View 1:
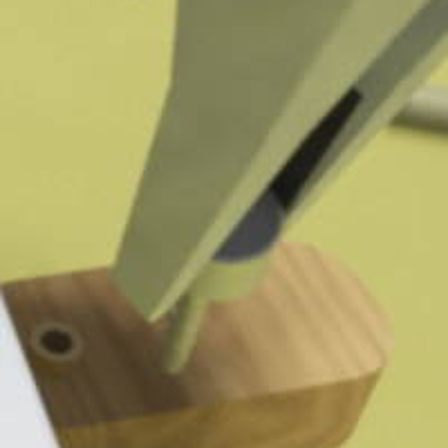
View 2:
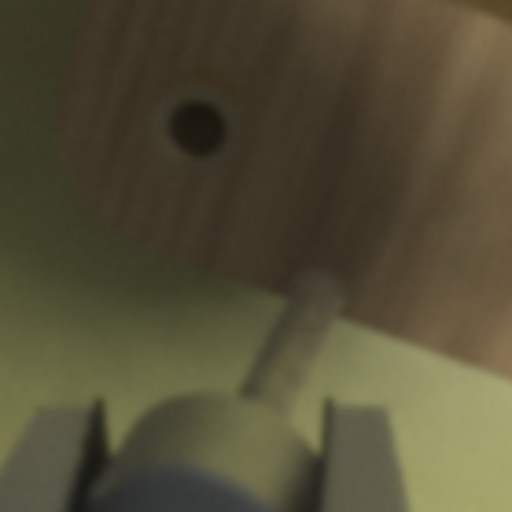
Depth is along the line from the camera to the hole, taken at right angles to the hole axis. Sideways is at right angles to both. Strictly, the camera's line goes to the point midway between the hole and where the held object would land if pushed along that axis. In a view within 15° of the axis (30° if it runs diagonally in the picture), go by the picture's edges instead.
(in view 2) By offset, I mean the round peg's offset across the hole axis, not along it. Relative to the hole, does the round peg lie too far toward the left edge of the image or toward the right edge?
It lies too far toward the right edge.
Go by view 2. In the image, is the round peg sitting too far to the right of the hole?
Yes
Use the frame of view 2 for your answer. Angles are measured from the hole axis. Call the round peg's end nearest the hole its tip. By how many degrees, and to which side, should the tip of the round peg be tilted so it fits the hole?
7.8° to the left
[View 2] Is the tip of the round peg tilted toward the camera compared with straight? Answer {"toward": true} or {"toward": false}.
{"toward": true}
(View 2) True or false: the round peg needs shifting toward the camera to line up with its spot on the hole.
True
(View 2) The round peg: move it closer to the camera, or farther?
Closer
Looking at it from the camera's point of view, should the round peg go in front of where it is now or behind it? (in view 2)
front
